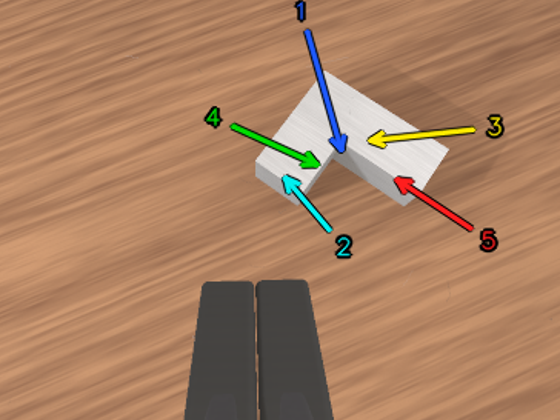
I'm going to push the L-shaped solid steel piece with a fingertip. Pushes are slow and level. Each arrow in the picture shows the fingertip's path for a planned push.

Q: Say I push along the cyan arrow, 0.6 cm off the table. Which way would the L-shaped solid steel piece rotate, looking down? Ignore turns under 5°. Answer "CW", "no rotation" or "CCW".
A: CW
